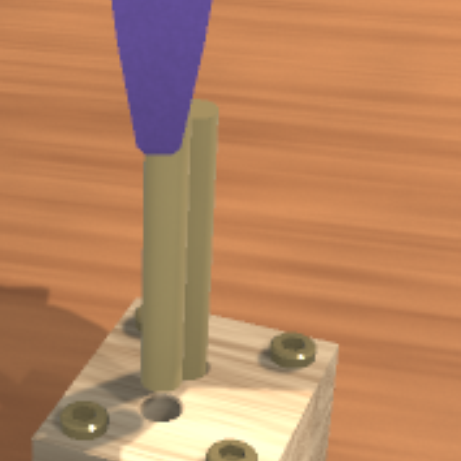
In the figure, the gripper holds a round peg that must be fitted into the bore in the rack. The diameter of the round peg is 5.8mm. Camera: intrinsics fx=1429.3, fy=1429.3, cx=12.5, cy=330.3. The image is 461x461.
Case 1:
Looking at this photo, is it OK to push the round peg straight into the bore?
Yes. It's lined up and straight, so slide it straight in.
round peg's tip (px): (161, 380)
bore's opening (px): (160, 407)
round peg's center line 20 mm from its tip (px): (164, 258)
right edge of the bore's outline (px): (181, 408)
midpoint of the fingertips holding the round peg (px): (161, 122)
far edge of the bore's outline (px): (160, 394)
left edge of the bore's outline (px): (139, 406)
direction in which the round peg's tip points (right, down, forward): [0.04, 0.82, 0.57]
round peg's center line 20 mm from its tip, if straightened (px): (164, 258)
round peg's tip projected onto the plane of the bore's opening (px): (160, 407)
